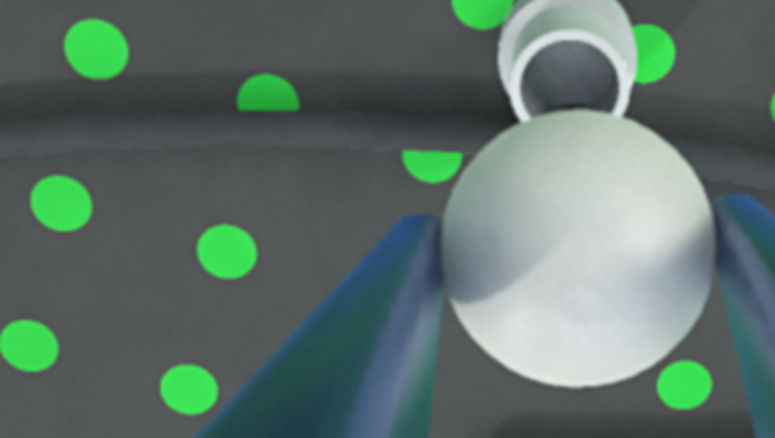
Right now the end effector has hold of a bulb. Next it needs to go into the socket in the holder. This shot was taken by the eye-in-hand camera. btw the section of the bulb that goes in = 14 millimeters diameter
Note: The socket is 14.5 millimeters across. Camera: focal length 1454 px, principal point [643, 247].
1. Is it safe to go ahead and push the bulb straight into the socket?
Yes. It's lined up and straight, so guide it straight in.
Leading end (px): [574, 152]
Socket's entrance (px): [570, 88]
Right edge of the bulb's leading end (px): [626, 148]
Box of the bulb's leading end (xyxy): [521, 101, 626, 201]
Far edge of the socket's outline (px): [573, 135]
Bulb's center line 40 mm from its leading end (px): [580, 281]
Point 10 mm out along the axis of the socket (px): [571, 109]
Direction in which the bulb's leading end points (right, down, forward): [-0.06, -0.39, 0.92]
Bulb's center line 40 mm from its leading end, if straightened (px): [583, 281]
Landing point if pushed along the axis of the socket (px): [569, 89]
